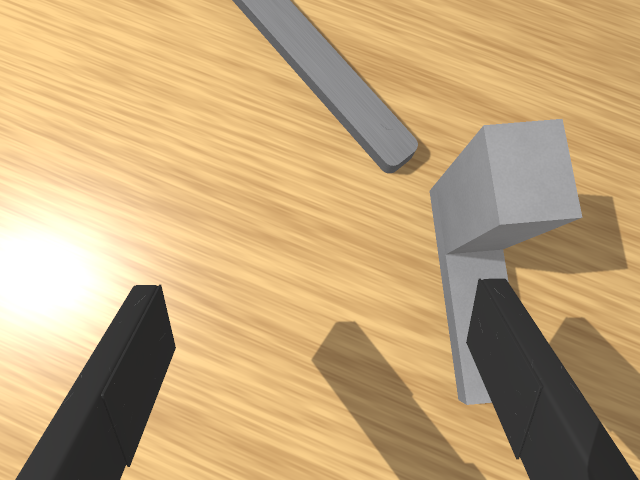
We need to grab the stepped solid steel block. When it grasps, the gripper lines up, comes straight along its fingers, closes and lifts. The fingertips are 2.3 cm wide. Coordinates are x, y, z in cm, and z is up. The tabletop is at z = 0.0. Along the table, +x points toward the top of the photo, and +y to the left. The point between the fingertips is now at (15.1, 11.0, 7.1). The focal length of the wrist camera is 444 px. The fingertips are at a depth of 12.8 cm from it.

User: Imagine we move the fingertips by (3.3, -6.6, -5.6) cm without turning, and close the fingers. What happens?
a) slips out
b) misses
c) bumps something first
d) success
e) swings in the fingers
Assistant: d

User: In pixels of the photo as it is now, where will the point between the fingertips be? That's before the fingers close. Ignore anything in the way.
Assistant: (475, 238)

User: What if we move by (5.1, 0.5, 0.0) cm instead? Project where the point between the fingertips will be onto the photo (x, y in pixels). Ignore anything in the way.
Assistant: (305, 146)

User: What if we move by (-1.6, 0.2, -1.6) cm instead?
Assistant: (313, 366)

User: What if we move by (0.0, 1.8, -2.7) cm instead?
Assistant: (270, 315)

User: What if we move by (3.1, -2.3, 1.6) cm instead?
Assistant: (405, 193)

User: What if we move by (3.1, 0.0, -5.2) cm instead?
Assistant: (320, 242)

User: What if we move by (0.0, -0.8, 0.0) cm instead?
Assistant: (349, 314)

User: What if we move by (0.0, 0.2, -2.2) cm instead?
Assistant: (313, 315)

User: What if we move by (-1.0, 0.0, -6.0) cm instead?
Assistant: (320, 341)
